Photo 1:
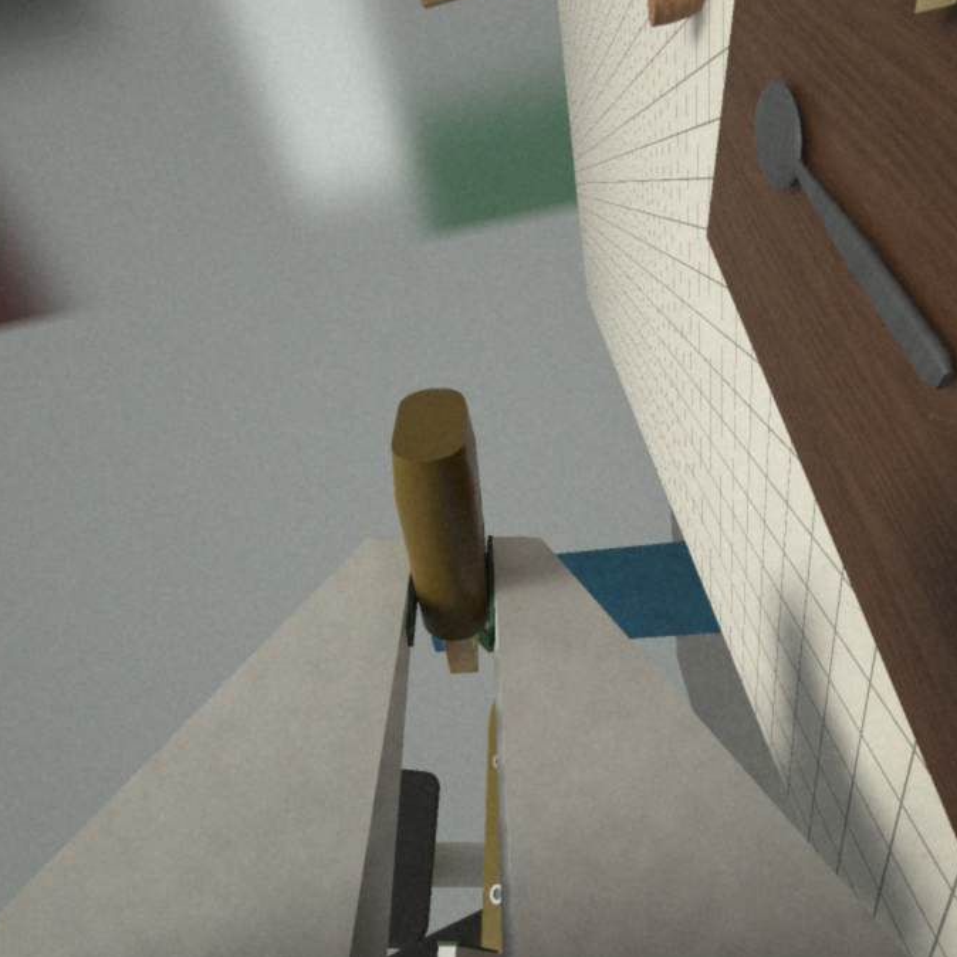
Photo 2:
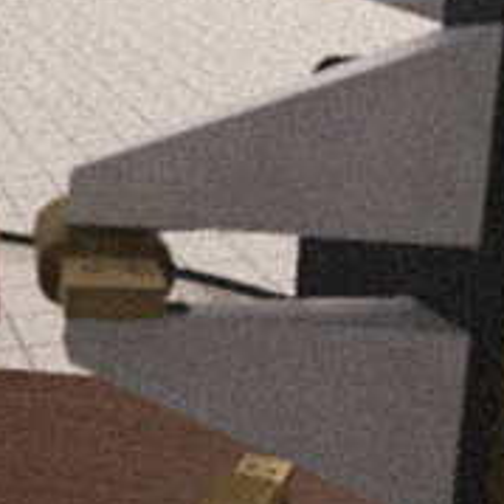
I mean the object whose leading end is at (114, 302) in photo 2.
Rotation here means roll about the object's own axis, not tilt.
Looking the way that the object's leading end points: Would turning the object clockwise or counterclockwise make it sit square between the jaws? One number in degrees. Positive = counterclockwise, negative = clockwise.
0.0
